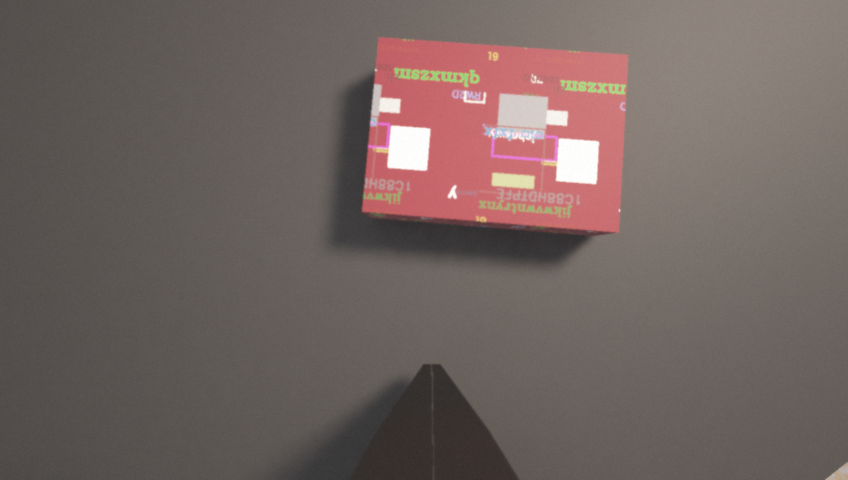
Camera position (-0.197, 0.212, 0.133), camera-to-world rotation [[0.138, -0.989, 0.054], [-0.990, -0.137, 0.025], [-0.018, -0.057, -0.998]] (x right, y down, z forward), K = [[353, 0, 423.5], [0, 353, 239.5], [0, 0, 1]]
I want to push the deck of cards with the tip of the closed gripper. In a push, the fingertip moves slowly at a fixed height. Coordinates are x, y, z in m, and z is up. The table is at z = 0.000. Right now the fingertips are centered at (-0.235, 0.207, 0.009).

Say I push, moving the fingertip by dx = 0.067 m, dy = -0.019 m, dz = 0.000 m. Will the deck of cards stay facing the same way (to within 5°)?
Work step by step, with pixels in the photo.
The push goes from (431, 371) to (512, 189).
In the photo, it goes mostly up.
The center of mass is at (491, 141).
The push's line passes right of the center of mass.
Pushing up, right of the center of mass, turns it counterclockwise.
Answer: No
